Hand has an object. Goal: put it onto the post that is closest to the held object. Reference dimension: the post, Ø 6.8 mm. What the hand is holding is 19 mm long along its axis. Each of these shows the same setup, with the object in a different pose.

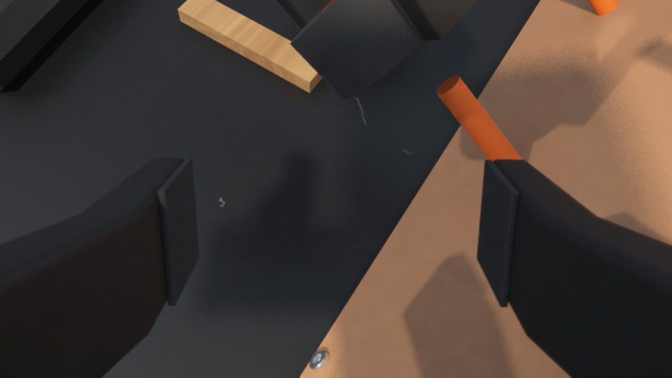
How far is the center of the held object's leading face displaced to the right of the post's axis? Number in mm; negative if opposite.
-0.5
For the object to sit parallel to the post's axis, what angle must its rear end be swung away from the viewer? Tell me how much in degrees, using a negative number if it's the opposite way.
-7
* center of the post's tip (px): (447, 84)

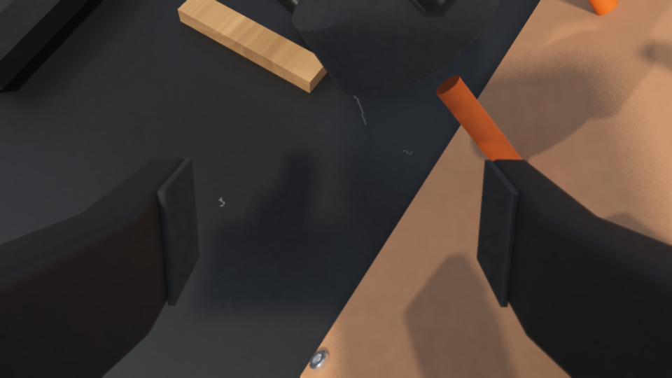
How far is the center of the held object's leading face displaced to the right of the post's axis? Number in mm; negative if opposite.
1.0
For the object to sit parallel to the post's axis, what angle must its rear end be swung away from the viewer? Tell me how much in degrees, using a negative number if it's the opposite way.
8
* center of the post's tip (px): (447, 84)

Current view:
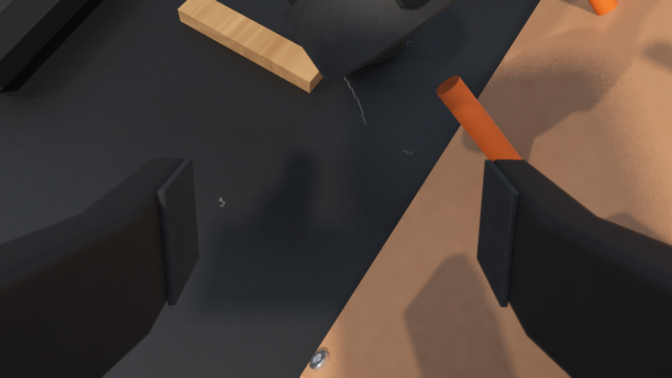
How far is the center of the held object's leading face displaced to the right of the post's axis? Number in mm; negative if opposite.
-0.8
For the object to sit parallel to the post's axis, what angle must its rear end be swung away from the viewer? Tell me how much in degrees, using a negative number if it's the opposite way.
-9
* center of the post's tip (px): (447, 84)

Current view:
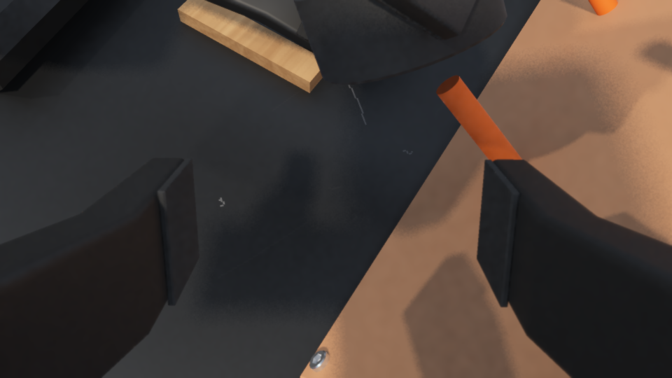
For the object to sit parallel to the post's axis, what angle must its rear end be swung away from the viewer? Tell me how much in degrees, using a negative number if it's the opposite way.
-3
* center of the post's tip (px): (447, 84)

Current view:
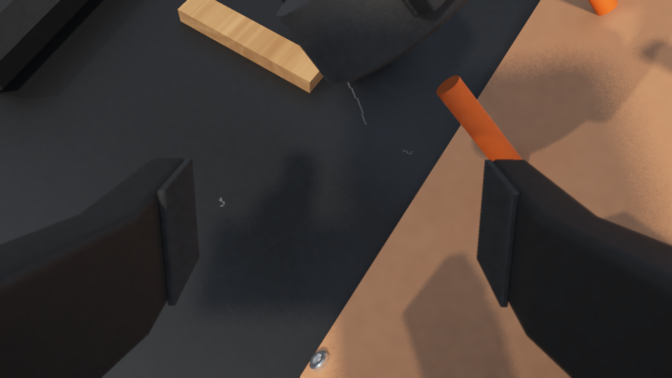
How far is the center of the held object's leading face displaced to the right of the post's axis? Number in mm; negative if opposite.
0.5
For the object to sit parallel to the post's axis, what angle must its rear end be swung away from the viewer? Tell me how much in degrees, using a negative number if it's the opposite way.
-1
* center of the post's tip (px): (447, 84)
